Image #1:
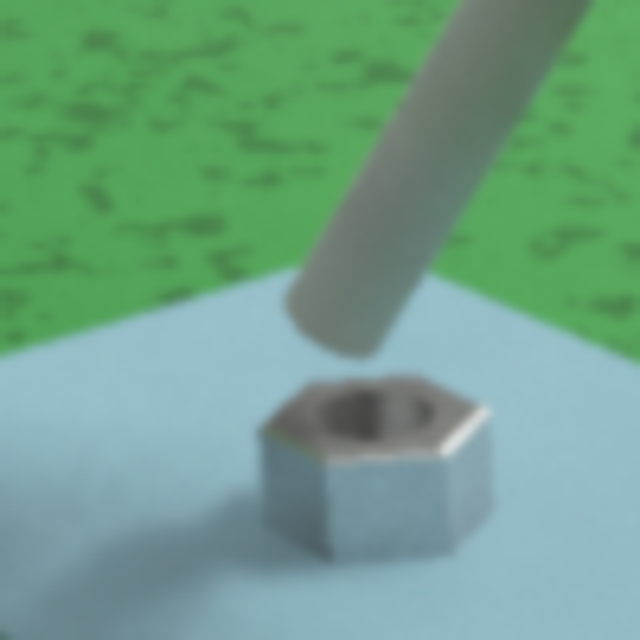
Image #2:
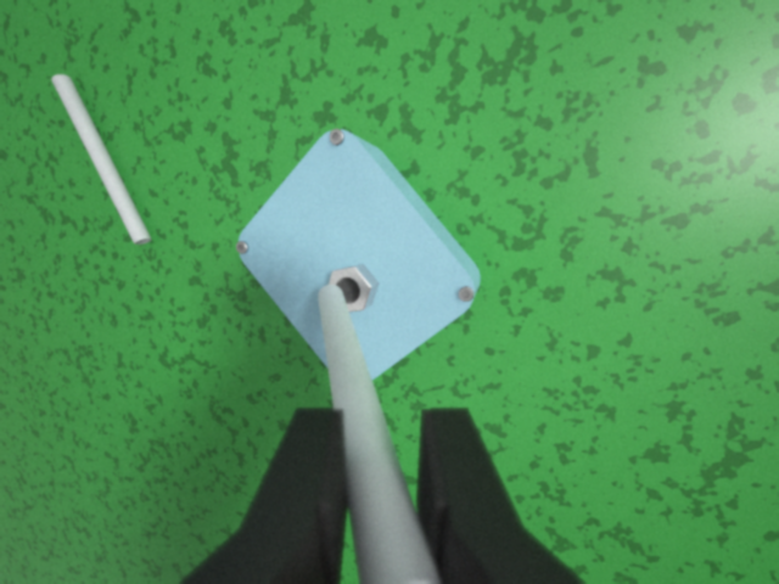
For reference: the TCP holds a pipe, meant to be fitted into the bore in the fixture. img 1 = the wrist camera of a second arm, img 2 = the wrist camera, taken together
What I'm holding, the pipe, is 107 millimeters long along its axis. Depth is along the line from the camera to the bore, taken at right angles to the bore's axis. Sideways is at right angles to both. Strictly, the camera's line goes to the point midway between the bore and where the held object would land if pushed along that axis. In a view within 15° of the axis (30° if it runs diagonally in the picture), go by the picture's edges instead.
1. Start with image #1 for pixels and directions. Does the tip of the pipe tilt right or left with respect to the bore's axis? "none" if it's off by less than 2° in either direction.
Left
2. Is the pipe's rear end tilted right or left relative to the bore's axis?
Right
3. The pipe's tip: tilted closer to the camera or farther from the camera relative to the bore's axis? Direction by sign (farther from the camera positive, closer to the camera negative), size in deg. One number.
13
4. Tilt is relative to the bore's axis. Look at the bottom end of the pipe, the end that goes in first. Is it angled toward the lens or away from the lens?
away
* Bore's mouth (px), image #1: [373, 414]
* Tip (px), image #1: [331, 322]
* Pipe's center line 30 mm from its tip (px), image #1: [490, 60]
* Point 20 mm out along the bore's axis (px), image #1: [360, 202]
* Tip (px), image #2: [330, 296]
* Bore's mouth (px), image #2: [347, 290]
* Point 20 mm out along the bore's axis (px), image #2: [324, 301]
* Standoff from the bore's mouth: 9 mm
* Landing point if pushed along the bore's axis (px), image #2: [340, 292]
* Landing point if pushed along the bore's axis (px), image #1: [337, 418]
